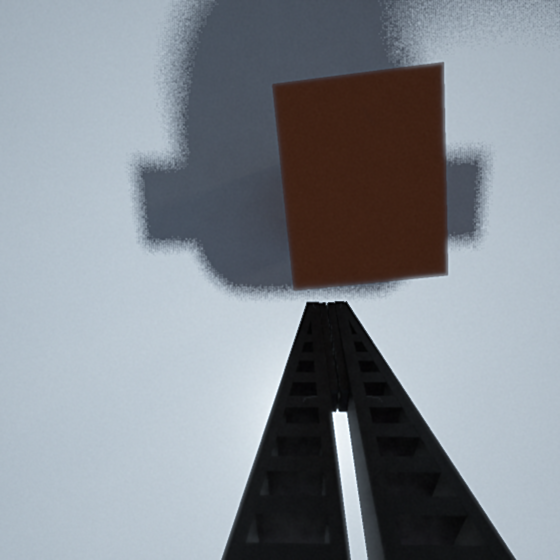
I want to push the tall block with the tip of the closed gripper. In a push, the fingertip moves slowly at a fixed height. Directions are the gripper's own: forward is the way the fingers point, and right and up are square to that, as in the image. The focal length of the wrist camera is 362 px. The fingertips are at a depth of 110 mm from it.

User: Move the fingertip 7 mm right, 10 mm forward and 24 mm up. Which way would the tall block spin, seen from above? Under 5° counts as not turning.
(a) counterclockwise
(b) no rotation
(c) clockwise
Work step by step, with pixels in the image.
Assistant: The push goes from (326, 311) to (349, 223).
In the image, it goes mostly up.
The center of mass is at (332, 194). Projected to the push's height, it's at (323, 197).
The push's line passes right of the center of mass.
Pushing up, right of the center of mass, turns it counterclockwise.
Answer: a
